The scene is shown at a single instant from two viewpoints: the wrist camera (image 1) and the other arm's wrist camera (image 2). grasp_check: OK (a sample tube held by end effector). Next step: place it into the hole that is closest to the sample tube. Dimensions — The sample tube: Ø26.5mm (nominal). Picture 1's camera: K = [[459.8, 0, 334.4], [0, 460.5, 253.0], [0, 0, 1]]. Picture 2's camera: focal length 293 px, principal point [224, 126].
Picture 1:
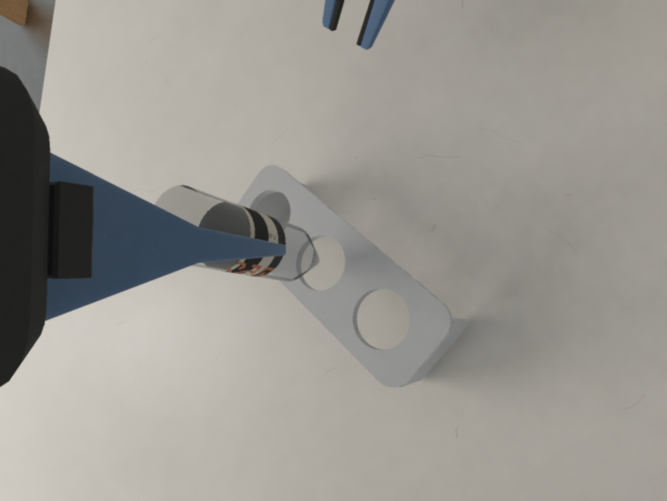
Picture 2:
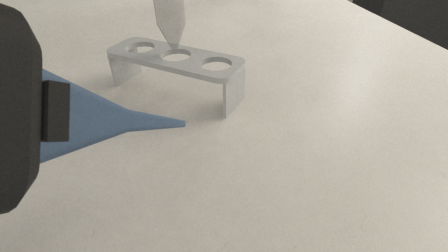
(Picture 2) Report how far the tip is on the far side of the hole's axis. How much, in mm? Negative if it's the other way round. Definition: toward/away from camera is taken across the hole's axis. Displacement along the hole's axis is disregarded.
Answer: 0
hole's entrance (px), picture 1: [319, 262]
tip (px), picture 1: [314, 260]
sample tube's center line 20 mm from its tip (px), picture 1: [293, 254]
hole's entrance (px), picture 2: [175, 54]
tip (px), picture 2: [174, 47]
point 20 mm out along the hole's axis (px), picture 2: [173, 34]
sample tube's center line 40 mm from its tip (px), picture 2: [169, 4]
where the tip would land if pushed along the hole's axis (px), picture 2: [175, 55]
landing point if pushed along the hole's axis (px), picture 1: [320, 261]
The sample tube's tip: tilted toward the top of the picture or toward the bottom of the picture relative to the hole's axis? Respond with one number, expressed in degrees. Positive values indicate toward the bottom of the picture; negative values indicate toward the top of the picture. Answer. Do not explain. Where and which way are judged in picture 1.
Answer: 0
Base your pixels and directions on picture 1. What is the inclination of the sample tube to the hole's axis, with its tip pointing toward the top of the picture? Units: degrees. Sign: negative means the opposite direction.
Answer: 0
